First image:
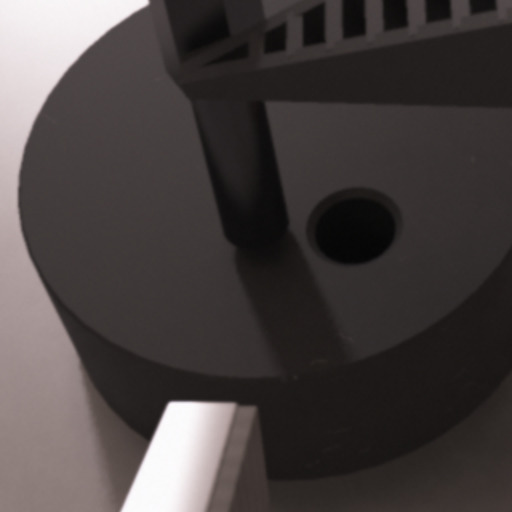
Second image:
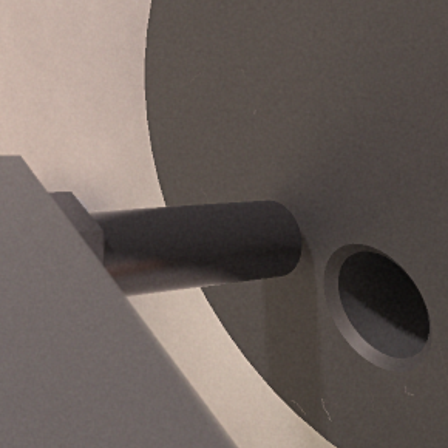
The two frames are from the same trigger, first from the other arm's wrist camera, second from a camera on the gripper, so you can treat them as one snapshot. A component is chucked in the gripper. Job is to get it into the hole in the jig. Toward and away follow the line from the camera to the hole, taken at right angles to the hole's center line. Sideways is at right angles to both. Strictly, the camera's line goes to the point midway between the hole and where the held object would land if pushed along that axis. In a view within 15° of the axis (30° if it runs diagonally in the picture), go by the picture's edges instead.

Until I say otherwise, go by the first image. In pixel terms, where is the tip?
(256, 225)
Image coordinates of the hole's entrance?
(354, 226)
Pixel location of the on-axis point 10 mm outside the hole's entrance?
(348, 197)
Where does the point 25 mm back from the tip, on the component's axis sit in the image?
(234, 131)
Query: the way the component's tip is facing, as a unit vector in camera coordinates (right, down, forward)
[0.03, 0.73, 0.68]
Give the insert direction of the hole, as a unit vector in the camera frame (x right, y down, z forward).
[0.00, 0.59, 0.81]
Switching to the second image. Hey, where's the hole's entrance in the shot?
(373, 306)
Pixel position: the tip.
(271, 238)
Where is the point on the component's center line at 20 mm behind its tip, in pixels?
(181, 246)
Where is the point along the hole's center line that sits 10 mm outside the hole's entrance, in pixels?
(324, 324)
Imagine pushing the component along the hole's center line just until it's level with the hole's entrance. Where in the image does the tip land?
(285, 234)
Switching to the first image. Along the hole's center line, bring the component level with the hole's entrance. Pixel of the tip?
(258, 234)
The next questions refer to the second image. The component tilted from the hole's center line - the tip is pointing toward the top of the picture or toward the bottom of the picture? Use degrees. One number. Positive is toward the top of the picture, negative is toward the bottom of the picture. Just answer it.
-7.2
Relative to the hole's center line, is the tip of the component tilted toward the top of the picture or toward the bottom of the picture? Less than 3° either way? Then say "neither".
Down
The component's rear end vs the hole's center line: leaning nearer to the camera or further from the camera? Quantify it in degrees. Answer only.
Nearer, 8.3°
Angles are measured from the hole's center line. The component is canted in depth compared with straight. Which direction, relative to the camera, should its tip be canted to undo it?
Toward the camera
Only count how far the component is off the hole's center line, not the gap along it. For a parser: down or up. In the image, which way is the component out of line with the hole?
up
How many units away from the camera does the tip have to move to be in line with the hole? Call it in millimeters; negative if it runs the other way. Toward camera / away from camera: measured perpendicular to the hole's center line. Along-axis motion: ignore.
-12.1
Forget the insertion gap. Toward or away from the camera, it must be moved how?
Toward the camera
